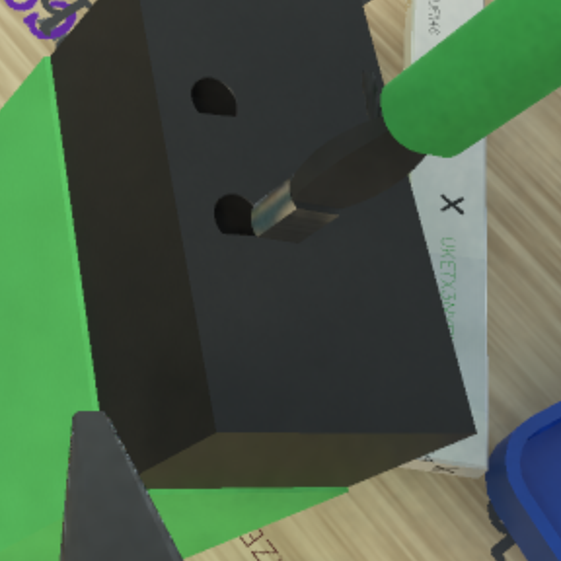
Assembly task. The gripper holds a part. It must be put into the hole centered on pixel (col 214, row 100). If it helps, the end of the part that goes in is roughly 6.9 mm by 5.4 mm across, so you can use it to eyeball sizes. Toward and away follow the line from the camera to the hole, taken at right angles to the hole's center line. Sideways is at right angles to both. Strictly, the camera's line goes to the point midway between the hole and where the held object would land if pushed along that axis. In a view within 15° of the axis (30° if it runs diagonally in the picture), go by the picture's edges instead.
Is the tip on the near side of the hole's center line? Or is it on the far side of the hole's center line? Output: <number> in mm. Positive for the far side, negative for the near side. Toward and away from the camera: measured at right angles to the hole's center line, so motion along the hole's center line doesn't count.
-23
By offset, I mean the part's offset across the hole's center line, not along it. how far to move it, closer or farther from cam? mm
farther, 23 mm
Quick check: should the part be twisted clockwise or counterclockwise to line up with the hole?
counterclockwise
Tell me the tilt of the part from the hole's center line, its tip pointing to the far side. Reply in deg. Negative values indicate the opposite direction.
0
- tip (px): (275, 225)
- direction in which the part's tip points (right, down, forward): [-0.38, 0.46, 0.80]
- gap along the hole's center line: 18 mm
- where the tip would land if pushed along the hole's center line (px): (197, 281)
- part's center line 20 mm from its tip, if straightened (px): (376, 151)
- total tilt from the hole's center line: 0 degrees
